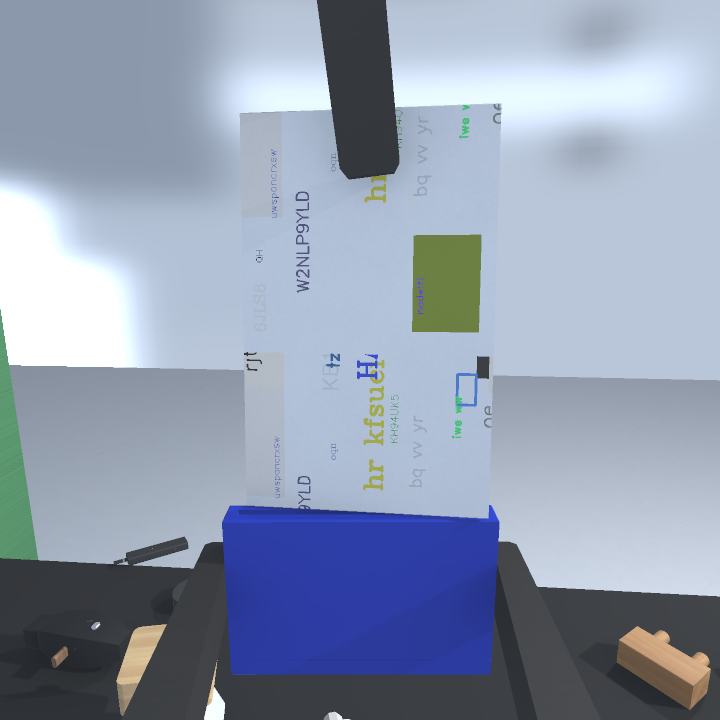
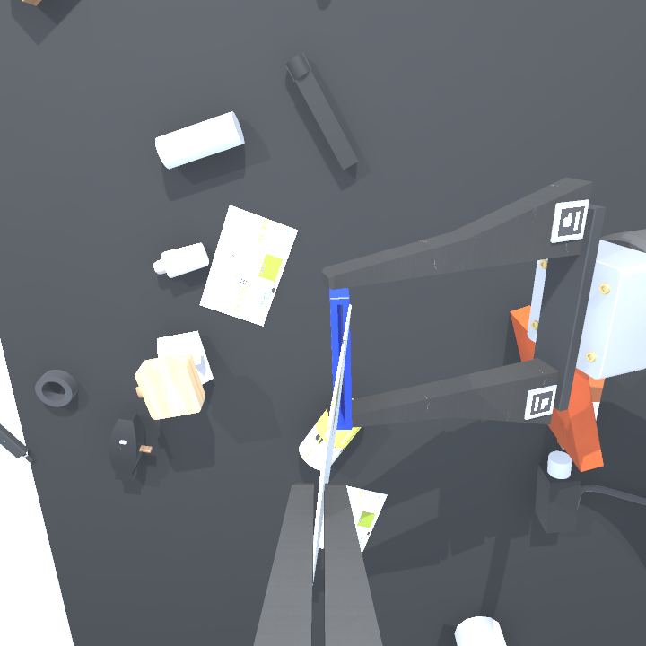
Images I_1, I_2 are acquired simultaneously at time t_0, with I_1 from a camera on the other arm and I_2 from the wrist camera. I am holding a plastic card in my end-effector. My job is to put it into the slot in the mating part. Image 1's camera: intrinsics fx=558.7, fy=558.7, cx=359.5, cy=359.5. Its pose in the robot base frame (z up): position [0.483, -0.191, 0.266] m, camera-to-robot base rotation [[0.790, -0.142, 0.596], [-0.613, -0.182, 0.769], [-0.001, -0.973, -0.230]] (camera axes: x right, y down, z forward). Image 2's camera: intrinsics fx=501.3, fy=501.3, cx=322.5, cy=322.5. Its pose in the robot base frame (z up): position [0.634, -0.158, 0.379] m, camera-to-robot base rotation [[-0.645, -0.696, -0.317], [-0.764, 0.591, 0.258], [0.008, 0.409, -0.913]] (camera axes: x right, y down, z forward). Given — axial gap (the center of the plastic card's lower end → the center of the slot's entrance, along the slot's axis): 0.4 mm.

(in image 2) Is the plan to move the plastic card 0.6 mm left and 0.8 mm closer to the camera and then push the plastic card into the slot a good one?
Not yet. That move goes the wrong way. Swing the plastic card's rear end 7° right, pivoting on its tip. Roll it 7° counterclockwise, as seen from its rear end. Shift the plastic card 0.6 mm left and 0.8 mm farther from the camera. Then guide it straight in.
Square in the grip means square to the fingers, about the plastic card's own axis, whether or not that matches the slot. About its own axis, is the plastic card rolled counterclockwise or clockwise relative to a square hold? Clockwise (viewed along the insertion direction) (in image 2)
Clockwise
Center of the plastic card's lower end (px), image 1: [364, 511]
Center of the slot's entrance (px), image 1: [360, 512]
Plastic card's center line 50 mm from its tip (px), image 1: [365, 285]
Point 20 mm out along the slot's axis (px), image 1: [360, 427]
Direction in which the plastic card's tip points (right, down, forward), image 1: [-0.01, 0.99, 0.11]
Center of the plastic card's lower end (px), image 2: [343, 367]
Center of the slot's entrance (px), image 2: [341, 368]
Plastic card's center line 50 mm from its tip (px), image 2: [330, 445]
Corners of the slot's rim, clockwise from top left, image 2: [337, 305], [342, 305], [345, 424], [341, 424]
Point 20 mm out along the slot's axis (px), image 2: [343, 395]
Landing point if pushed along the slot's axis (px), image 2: [343, 366]
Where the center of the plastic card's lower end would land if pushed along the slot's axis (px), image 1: [364, 513]
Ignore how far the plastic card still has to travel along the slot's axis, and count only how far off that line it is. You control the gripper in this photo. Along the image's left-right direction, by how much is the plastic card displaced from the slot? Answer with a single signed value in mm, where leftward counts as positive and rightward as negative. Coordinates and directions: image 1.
-0.8 mm
